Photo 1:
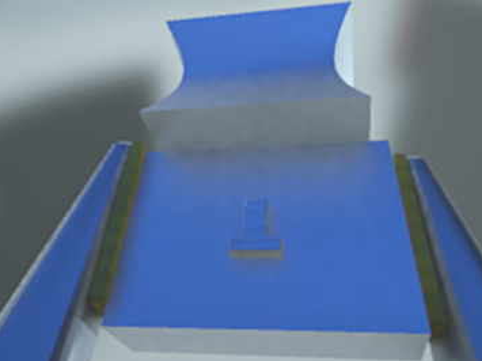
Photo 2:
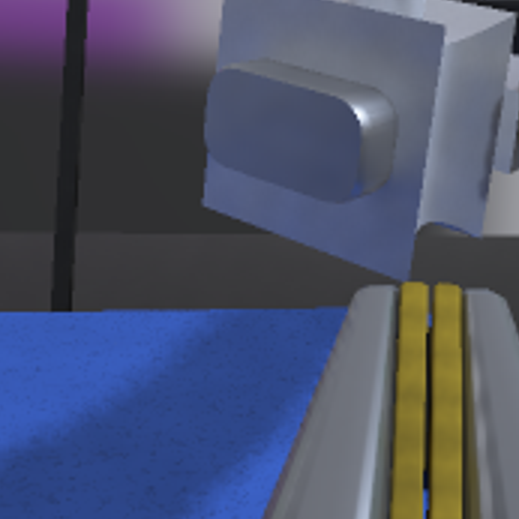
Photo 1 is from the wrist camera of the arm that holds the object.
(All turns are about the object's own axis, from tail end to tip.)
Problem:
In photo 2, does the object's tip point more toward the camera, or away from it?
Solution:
toward
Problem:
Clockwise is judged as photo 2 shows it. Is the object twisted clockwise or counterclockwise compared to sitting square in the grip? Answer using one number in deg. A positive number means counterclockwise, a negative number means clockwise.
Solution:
-10
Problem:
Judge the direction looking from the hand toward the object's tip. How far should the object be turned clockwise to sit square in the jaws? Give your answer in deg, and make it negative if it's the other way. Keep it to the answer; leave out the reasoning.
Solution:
10
